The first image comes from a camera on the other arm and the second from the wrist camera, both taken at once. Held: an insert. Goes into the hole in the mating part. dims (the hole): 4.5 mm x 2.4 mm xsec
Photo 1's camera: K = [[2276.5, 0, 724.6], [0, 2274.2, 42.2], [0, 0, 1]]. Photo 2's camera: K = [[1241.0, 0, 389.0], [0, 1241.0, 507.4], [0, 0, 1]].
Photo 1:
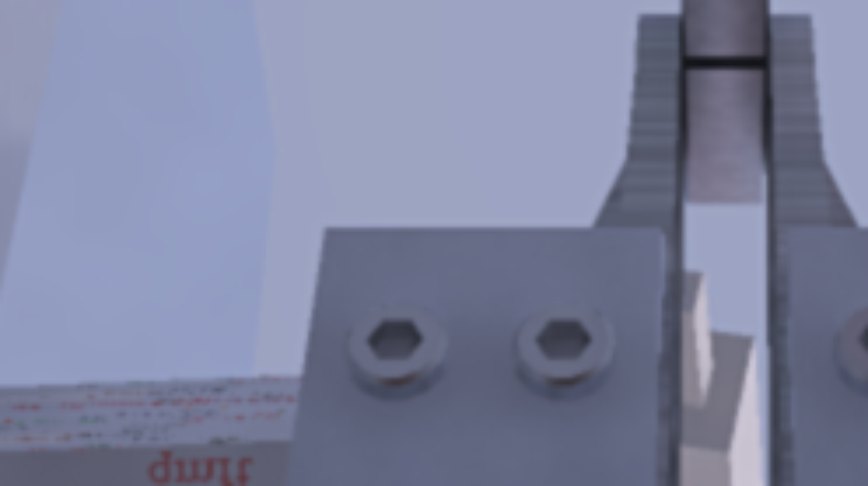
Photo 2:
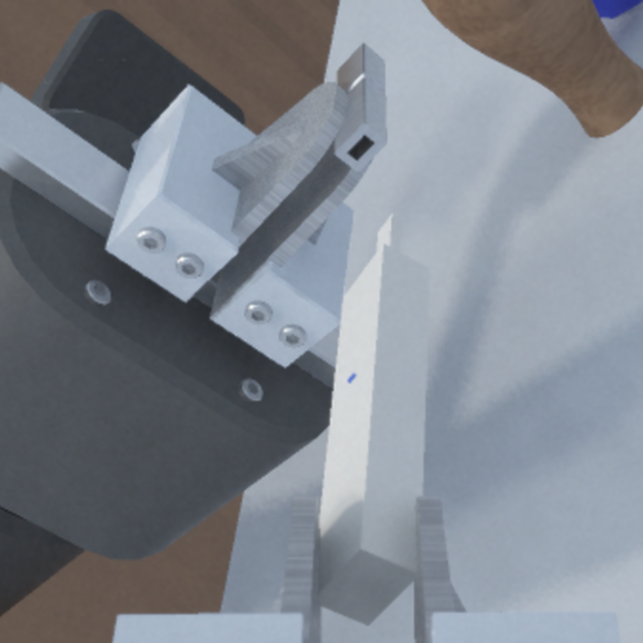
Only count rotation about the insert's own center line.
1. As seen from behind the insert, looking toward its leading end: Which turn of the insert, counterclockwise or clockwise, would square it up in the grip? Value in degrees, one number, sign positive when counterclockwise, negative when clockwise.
31
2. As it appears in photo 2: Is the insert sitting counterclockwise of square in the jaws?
no
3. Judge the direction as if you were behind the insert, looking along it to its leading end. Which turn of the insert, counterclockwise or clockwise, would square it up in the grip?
counterclockwise
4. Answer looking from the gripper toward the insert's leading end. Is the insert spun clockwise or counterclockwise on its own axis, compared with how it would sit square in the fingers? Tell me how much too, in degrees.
clockwise, 31 degrees
